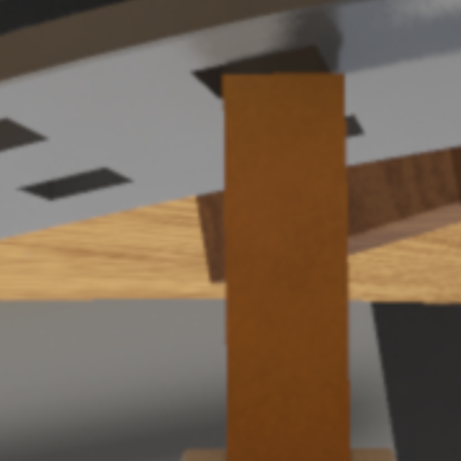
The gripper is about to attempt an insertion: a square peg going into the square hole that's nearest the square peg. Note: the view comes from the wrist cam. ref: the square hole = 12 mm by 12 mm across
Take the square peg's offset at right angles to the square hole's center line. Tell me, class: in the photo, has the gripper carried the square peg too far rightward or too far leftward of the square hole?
It has carried it too far rightward.

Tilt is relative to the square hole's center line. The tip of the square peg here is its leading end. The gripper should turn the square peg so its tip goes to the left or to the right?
So the tip goes to the left.
